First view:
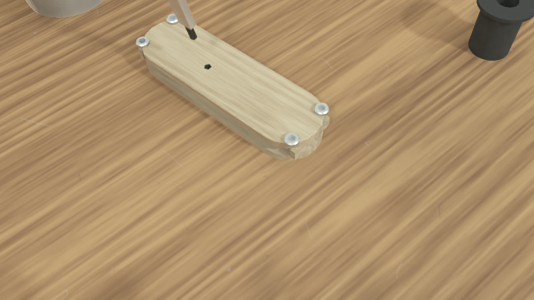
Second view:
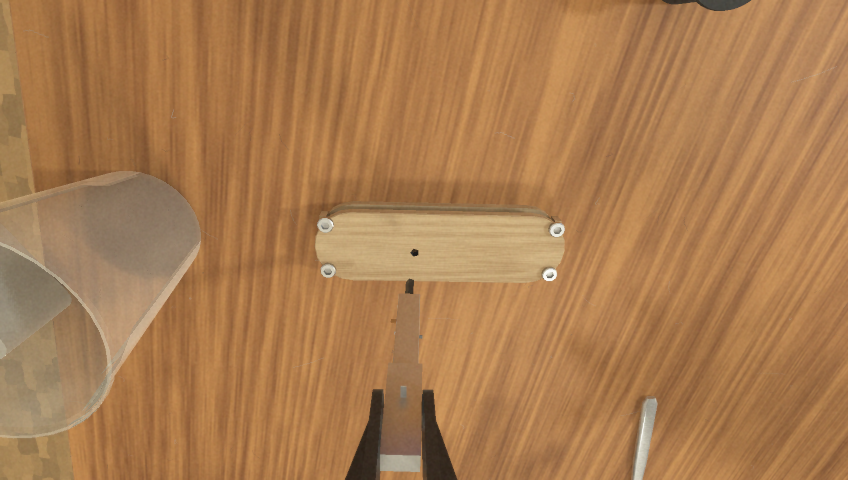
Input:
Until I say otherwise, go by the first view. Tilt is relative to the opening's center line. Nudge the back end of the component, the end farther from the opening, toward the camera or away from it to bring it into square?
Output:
Away from it
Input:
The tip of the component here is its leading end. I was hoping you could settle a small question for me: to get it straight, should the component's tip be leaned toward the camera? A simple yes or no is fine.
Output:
Yes
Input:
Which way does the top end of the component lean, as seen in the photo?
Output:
Left
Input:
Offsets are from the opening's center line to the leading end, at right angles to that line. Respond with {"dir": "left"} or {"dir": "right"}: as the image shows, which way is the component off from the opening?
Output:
{"dir": "left"}
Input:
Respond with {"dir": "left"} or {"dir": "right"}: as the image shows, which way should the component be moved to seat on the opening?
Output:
{"dir": "right"}
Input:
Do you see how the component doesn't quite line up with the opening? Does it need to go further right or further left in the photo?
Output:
It needs to go further right.
